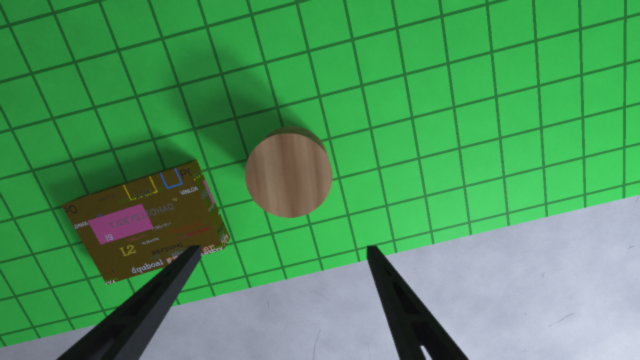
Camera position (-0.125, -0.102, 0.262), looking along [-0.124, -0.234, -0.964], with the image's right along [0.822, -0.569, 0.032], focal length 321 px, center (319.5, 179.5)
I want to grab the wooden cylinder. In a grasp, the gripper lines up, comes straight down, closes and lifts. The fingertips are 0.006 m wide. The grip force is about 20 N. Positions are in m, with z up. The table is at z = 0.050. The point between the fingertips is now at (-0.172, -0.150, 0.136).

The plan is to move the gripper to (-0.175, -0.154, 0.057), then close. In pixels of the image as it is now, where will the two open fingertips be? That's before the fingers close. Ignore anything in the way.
(239, 202) and (344, 202)

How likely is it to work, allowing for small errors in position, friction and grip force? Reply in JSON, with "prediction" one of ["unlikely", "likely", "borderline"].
{"prediction": "unlikely"}
